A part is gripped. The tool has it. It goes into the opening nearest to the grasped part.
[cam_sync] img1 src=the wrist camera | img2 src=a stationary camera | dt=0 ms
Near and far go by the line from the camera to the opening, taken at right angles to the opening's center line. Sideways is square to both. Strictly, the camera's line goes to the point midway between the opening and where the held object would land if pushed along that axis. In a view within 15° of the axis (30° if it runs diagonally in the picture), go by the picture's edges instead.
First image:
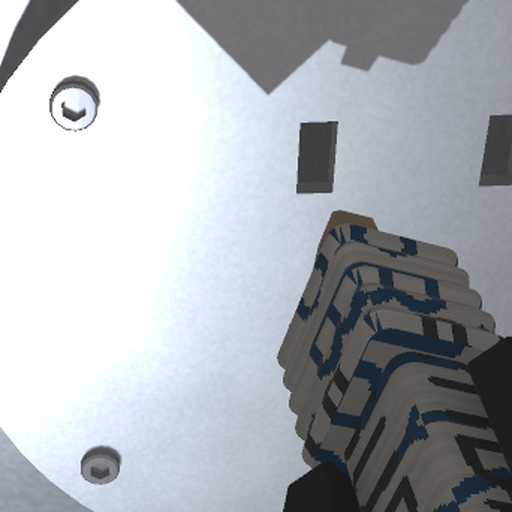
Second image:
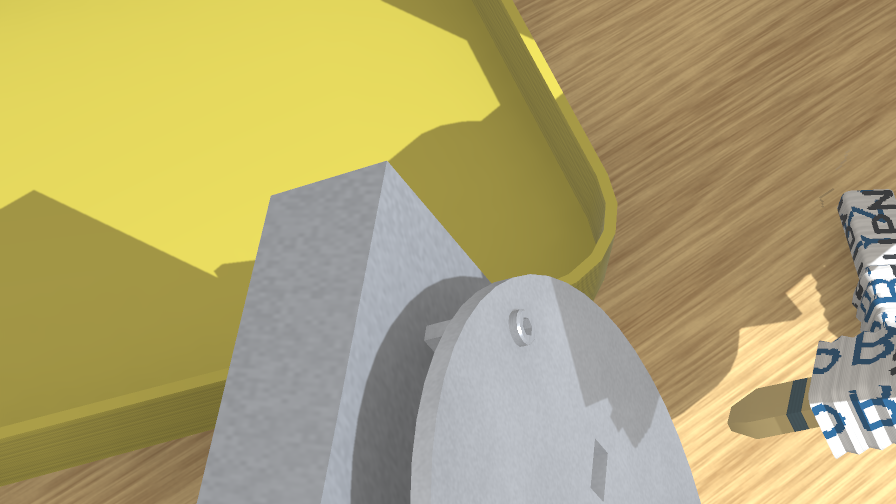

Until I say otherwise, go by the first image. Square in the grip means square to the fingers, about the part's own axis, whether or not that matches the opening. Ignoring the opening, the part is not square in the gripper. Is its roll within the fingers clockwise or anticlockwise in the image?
Anticlockwise
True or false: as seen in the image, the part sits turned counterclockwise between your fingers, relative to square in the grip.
True
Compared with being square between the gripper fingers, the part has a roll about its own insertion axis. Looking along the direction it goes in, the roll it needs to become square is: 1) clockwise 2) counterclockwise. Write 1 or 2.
1
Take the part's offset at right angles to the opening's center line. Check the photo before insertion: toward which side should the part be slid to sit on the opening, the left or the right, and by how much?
The right, 1.4 mm
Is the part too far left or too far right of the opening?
left
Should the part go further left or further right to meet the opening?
right
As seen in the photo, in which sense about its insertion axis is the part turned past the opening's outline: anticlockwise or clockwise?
clockwise
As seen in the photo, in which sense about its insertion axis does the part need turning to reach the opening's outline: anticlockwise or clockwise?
anticlockwise
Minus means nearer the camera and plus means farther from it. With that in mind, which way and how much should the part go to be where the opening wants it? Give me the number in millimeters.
+3.6 mm
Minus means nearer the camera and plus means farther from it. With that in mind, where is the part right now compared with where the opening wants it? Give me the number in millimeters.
-3.6 mm
